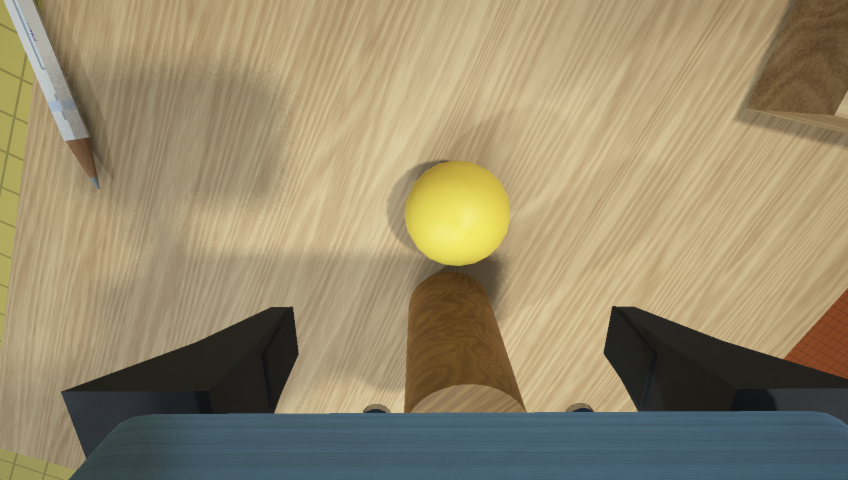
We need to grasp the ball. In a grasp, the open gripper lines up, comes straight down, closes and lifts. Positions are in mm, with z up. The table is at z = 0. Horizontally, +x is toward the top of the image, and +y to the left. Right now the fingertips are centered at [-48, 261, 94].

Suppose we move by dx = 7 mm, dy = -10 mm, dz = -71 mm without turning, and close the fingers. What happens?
It's held firmly, and lifts cleanly.
